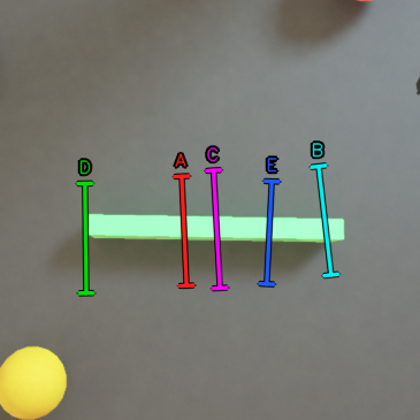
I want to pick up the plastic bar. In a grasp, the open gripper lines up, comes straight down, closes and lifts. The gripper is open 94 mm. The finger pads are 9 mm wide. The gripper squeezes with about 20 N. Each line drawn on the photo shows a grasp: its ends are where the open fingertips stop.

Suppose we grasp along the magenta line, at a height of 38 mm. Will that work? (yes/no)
no
